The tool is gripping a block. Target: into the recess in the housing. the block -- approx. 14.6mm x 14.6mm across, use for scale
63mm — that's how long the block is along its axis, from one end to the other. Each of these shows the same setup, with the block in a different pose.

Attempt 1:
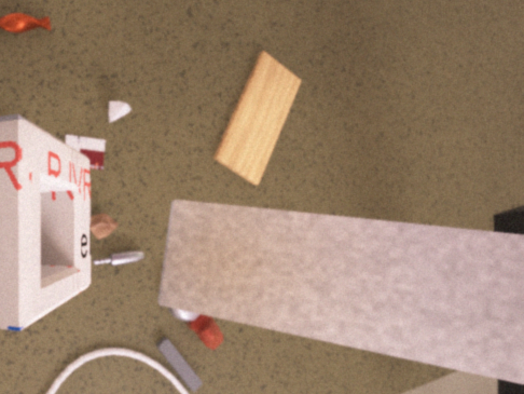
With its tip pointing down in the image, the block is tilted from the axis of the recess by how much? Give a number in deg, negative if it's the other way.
-7.9
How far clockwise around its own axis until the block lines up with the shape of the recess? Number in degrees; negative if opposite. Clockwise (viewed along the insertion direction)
-6.7
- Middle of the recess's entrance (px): [63, 229]

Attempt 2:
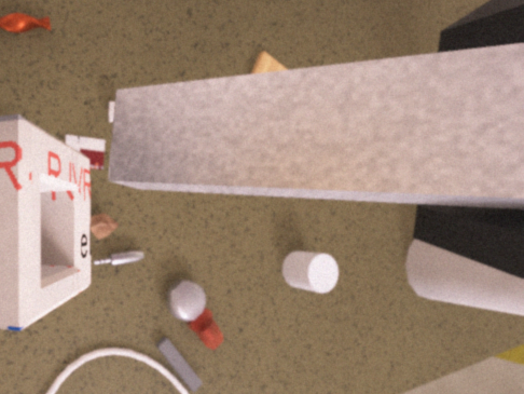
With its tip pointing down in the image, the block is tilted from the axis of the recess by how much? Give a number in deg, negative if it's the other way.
-5.0
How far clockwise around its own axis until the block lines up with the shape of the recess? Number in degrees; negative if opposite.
0.7
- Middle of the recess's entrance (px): [63, 229]

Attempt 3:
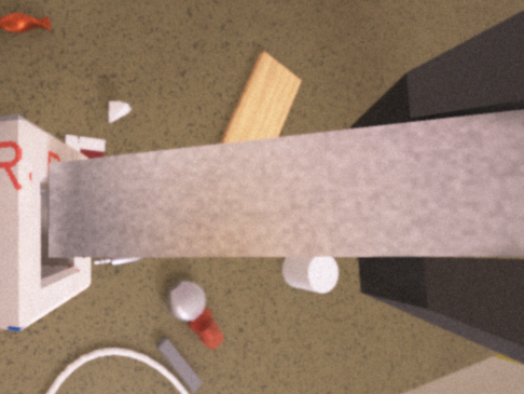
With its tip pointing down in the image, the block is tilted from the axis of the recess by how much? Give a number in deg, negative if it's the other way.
1.9
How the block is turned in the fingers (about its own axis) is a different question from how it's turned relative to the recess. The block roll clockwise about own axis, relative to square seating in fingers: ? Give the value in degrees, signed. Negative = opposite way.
0.0
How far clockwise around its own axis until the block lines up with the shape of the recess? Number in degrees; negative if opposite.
-6.4
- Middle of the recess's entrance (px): [63, 229]

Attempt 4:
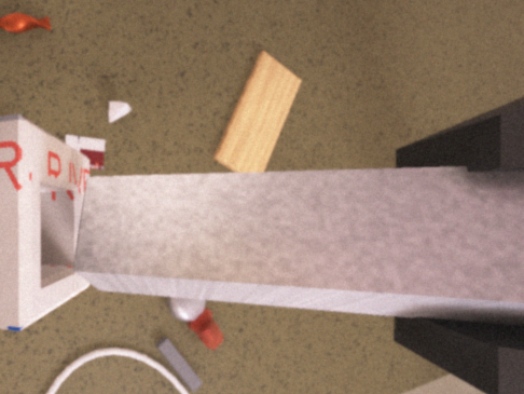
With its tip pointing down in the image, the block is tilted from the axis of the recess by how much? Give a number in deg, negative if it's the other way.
-1.4
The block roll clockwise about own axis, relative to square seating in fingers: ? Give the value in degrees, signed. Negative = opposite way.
22.5
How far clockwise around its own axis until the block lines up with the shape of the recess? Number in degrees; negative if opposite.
-22.5
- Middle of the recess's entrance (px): [63, 229]

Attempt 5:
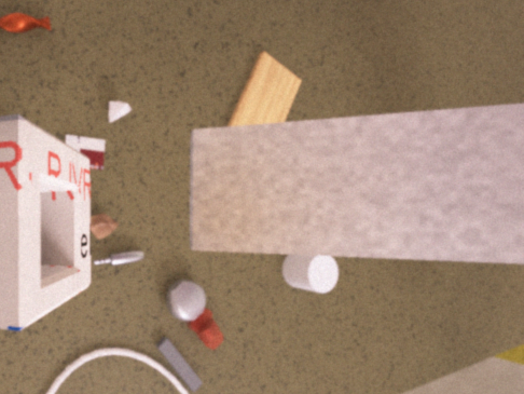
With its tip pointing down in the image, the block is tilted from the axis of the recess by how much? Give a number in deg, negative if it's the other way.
-1.2
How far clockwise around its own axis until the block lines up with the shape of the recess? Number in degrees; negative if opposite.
0.0
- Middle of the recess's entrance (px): [63, 229]

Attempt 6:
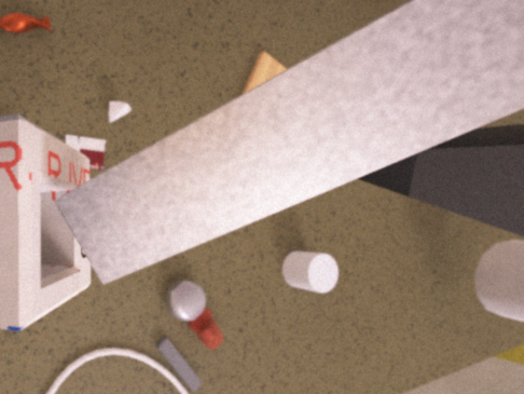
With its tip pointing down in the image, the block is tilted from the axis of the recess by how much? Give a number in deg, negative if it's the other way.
24.7
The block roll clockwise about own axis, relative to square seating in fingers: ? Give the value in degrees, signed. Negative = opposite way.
2.1
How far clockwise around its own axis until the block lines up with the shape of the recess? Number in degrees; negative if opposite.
16.9
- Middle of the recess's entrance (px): [63, 229]

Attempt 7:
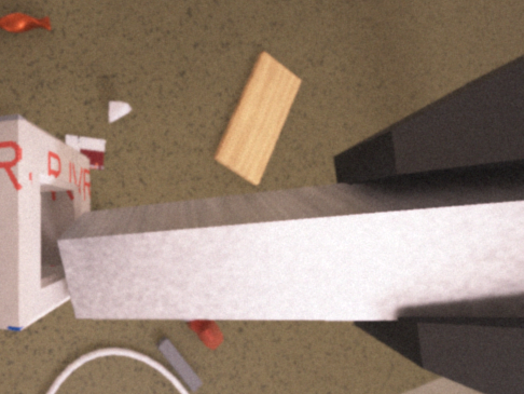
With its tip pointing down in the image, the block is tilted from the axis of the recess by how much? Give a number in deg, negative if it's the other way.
5.1
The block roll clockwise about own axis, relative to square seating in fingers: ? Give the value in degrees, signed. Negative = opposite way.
-19.4
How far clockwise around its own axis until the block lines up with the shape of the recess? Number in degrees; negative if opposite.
19.4
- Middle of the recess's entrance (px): [63, 229]

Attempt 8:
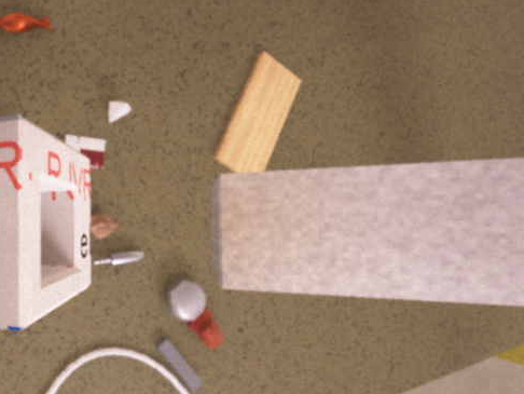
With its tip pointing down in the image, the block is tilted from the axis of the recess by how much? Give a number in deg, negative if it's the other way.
0.0
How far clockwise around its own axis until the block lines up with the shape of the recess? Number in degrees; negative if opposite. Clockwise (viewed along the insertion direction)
0.0
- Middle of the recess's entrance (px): [63, 229]
